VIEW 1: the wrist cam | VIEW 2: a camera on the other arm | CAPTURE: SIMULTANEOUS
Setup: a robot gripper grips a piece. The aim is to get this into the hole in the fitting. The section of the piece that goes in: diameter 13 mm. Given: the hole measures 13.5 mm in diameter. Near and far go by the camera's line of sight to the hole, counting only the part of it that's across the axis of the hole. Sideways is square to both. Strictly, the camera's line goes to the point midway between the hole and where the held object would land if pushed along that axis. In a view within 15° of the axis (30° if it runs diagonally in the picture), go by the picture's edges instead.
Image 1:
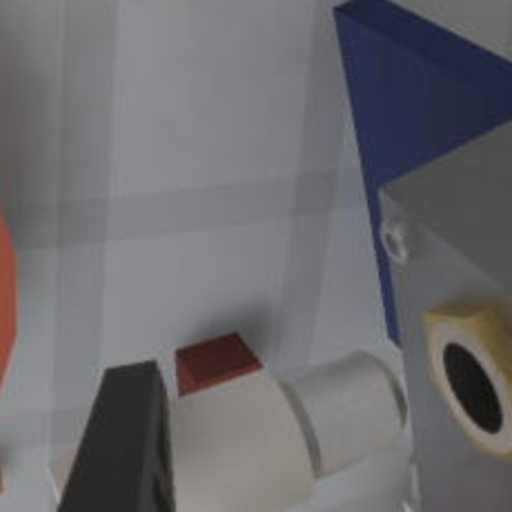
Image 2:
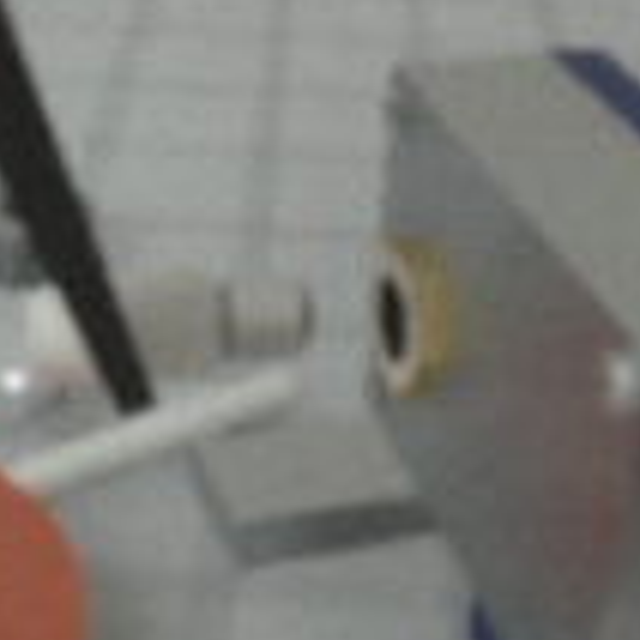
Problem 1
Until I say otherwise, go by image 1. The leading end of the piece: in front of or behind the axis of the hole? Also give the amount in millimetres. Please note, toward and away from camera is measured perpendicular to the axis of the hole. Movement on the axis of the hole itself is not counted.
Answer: 3.7 mm in front
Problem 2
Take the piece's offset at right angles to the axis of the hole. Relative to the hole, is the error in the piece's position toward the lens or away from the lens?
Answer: Toward the lens
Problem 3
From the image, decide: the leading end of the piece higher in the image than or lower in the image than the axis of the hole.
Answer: higher
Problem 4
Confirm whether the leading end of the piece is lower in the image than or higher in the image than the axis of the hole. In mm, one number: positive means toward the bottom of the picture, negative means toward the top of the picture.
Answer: -4.6
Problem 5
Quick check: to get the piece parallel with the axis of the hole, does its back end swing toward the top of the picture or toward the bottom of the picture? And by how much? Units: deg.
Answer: 5° down
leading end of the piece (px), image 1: (389, 393)
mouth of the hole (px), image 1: (472, 388)
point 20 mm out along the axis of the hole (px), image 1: (333, 463)
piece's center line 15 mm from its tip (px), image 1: (274, 438)
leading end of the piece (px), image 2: (307, 314)
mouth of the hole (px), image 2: (392, 320)
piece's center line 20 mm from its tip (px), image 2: (171, 324)
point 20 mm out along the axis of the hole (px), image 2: (259, 334)
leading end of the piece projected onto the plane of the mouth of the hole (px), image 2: (379, 306)
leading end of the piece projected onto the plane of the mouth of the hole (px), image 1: (464, 351)
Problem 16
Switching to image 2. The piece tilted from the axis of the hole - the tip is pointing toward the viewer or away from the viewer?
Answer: toward
